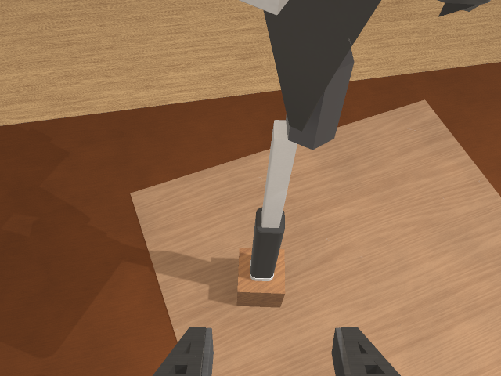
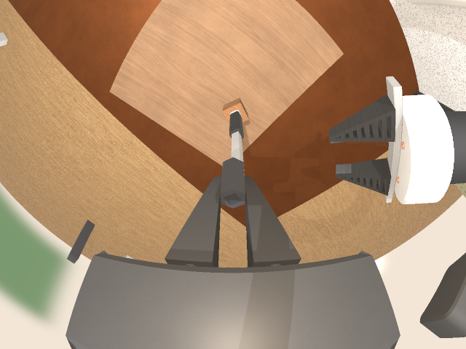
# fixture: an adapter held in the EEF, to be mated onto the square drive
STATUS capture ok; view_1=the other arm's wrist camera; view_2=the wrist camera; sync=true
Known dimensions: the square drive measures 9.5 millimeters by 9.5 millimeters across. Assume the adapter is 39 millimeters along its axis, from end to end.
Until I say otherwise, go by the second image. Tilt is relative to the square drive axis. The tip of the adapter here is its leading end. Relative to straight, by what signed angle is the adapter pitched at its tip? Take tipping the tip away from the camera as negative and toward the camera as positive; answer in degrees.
+2.5°
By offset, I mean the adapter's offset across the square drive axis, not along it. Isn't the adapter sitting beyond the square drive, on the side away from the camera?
No
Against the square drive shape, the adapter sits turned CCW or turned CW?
CCW
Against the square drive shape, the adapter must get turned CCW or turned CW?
CW
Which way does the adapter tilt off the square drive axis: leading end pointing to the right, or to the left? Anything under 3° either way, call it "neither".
neither
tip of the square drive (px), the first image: [286, 129]
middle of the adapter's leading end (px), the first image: [309, 129]
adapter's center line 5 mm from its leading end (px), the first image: [311, 120]
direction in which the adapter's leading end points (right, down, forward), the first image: [0.00, 0.53, 0.85]
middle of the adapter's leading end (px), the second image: [233, 166]
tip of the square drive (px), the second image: [237, 173]
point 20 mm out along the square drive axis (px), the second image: [238, 188]
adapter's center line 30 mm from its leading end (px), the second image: [232, 190]
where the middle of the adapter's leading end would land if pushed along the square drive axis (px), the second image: [233, 165]
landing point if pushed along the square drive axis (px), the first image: [309, 130]
